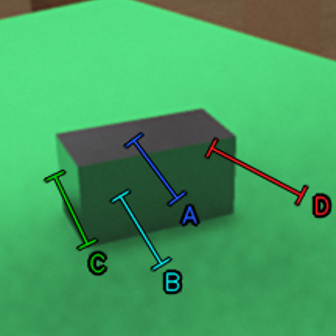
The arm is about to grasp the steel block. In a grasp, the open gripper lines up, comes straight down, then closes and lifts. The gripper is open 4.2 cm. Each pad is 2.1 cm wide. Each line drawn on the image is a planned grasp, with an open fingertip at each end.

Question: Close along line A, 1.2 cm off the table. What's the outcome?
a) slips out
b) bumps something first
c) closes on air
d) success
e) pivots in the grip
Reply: d
